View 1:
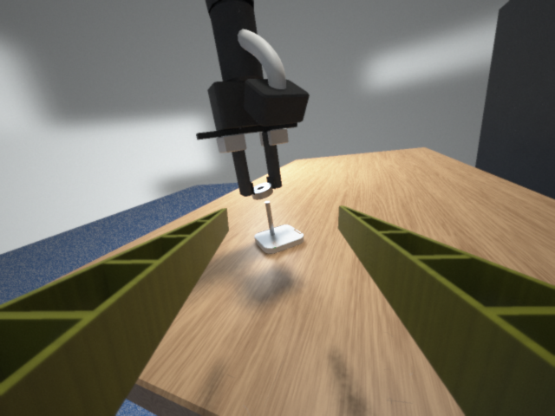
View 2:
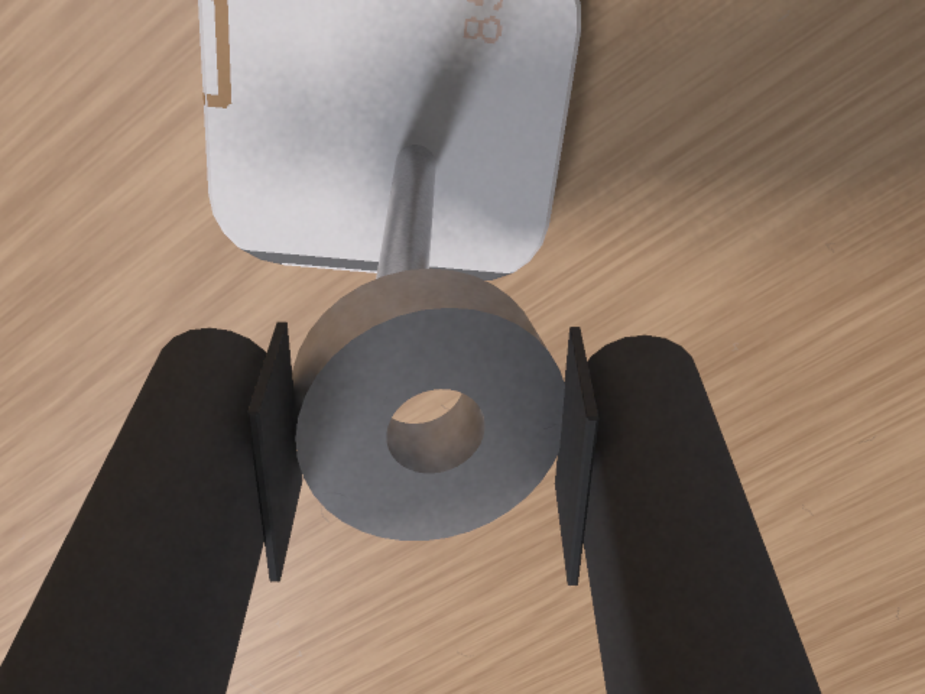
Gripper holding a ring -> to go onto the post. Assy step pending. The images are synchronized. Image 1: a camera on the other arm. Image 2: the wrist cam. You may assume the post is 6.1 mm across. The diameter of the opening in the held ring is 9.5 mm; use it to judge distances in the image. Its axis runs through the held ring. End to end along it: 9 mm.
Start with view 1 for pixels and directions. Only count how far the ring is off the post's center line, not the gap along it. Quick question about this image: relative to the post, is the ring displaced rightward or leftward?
It's displaced leftward.

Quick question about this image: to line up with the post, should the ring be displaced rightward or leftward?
It should be displaced rightward.

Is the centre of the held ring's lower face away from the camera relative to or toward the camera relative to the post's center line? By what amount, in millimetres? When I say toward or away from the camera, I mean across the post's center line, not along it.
Away, 1.6 mm

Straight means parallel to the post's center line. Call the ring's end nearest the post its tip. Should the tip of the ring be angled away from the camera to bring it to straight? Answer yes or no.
no

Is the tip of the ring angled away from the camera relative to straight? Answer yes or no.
yes

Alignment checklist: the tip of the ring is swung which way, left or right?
right

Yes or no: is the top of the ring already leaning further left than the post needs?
yes

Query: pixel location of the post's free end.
(267, 202)

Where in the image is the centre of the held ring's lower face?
(263, 194)

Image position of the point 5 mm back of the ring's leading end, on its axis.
(261, 190)

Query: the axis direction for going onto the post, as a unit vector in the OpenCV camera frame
[0.14, 0.94, 0.31]

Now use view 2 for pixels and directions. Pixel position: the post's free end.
(398, 311)

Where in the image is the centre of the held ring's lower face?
(419, 384)

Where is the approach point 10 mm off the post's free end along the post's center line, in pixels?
(392, 361)

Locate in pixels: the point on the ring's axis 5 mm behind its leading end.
(428, 410)

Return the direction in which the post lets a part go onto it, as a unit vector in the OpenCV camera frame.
[-0.01, -0.54, 0.84]

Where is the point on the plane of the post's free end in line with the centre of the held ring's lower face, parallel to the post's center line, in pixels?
(422, 334)

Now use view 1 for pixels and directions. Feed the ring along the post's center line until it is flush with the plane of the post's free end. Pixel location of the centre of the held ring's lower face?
(264, 202)
